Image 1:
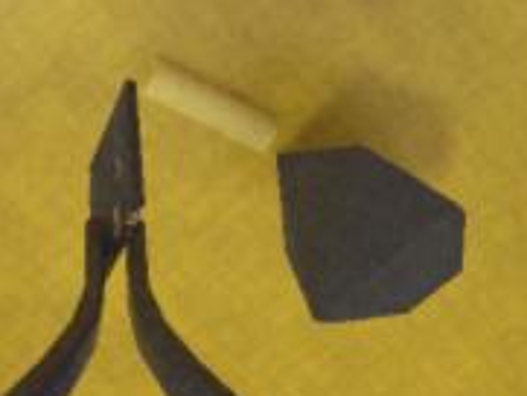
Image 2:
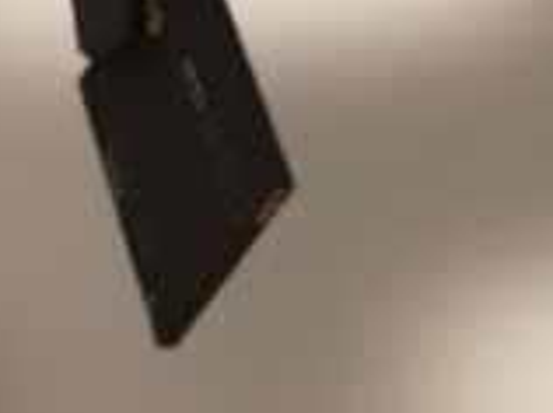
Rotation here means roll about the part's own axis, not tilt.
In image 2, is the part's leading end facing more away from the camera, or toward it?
toward

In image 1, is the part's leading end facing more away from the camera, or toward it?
away

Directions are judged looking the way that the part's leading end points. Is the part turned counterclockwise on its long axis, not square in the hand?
no

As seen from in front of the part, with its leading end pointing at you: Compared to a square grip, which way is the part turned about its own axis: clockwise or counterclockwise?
counterclockwise

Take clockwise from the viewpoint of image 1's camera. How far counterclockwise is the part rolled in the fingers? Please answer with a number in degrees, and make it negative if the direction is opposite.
-15
